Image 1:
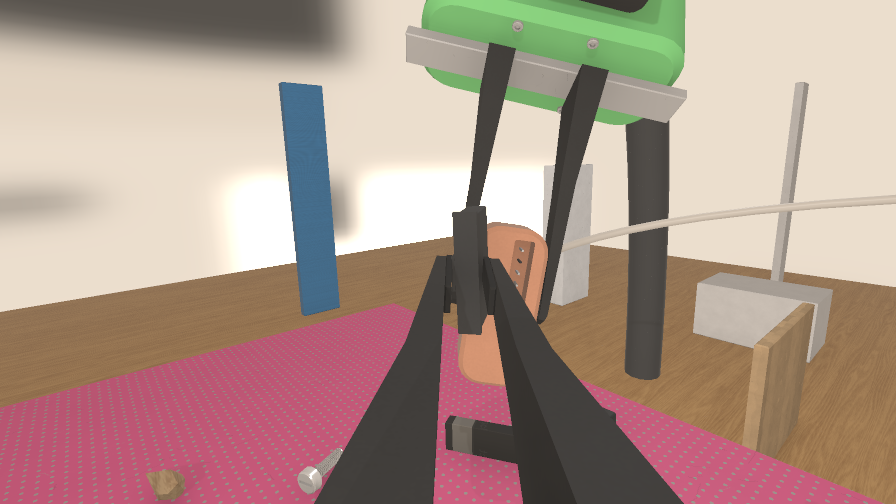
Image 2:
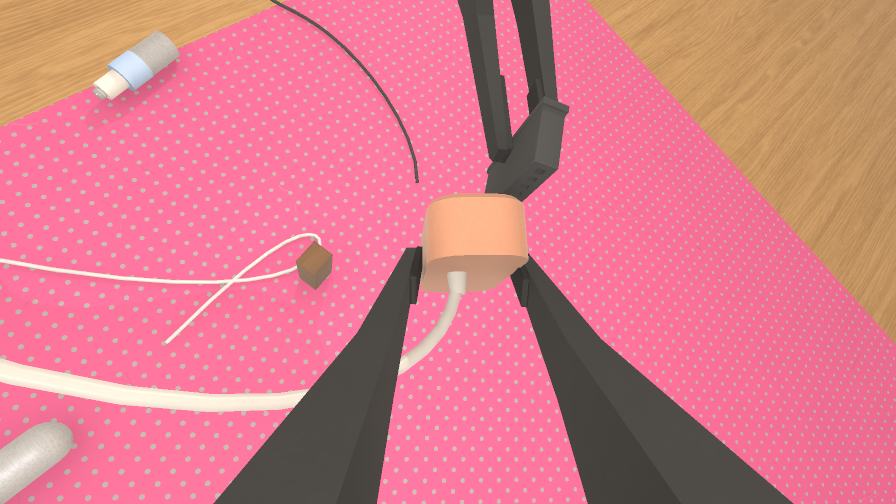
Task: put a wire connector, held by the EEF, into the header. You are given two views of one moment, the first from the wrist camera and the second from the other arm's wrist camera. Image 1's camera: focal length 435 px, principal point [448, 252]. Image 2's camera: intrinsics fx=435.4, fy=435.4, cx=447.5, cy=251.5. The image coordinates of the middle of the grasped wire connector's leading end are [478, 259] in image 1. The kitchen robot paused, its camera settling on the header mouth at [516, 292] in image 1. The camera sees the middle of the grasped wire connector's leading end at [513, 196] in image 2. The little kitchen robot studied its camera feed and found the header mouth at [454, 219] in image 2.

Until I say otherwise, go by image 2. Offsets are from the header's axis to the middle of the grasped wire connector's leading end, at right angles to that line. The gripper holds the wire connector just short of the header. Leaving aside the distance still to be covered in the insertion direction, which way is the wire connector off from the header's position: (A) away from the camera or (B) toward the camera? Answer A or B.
B
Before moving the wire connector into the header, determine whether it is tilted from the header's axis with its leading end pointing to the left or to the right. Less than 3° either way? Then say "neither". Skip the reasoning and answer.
Left
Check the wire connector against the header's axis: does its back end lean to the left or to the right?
Right
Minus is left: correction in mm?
-17.1 mm
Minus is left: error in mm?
17.1 mm
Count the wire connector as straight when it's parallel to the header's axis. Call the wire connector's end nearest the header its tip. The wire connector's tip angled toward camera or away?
toward
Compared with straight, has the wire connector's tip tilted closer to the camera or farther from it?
Closer to the camera.
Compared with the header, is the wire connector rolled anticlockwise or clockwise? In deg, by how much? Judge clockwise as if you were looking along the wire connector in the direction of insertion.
Anticlockwise, 11°
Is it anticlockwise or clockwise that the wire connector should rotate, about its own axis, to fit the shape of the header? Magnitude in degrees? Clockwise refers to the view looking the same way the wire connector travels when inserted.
Clockwise, 11°
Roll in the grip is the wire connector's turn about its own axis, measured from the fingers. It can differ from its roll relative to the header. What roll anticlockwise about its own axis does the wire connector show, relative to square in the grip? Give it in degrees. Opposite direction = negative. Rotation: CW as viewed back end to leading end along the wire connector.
6
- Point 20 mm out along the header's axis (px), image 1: [526, 309]
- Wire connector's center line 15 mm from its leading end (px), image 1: [469, 272]
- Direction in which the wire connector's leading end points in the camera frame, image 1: [0.25, -0.24, 0.94]
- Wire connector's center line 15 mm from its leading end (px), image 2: [521, 151]
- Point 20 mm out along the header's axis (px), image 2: [452, 156]
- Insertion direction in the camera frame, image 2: [0.03, 0.97, -0.24]
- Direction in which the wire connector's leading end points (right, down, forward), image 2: [-0.20, 0.91, -0.36]
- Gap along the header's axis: 3.3 mm
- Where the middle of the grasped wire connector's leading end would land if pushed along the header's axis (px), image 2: [514, 207]
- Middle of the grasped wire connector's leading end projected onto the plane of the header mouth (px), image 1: [477, 257]
